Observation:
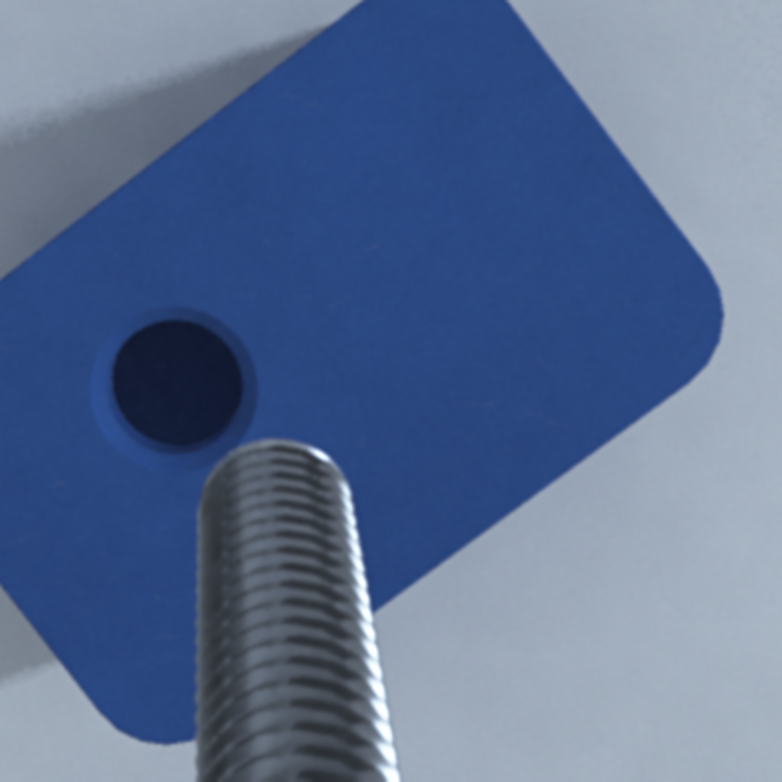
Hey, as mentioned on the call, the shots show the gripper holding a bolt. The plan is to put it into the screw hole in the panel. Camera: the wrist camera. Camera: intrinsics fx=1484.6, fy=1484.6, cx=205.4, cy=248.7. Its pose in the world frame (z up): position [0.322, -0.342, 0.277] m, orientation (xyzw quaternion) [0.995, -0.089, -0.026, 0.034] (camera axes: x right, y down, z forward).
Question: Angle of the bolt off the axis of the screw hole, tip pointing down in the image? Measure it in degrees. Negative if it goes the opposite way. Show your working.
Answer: Tip at x=275, y=502
30 mm back along its center line: x=290, y=693
If it were straight, that would be at x=275, y=591
The difference has a component of 107.3 px down in the image
At about 11.86 px/mm, that's 107.3 / 11.86 = 9.0 mm
Its tail end leans asin(9.0 / 30) = 17° that way, so its tip points up in the image
=> -17
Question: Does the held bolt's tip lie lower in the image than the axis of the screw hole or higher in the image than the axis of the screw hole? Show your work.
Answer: Tip at x=275, y=502, screw hole at x=173, y=389
Gap along the axis ≈ 38.0 mm
Pushed straight in, it lands at x=275, y=430
Its miss has a component of 39.9 px down in the image
Scale that way ≈ 7.76 px/mm
Offset = 39.9 / 7.76 = 5.1 mm
=> lower
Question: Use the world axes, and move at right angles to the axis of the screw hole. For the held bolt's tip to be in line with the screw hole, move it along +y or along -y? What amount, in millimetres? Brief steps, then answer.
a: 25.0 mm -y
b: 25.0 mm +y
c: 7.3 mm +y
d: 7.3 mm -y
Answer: Move right ≈ -12.9 mm, along [0.98, -0.18, 0.00]
Move down in the image ≈ -5.1 mm, along [-0.18, -0.98, 0.00]
y: -12.9 × -0.18 + -5.1 × -0.98 = 7.3 mm
=> c
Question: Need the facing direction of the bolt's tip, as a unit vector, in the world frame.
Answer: [0.01, 0.30, -0.95]
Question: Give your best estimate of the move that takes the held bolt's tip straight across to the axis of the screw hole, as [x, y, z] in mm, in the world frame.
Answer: [-11.8, 7.4, 0.0]
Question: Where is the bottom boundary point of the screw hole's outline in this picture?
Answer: x=174, y=457
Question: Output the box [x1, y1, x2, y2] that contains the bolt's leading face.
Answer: [204, 440, 346, 563]
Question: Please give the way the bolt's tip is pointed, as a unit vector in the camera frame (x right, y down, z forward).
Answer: [0.00, -0.37, 0.93]
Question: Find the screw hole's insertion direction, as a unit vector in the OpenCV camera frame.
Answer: [0.05, -0.07, 1.00]
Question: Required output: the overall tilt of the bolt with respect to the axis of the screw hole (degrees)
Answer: 18 degrees
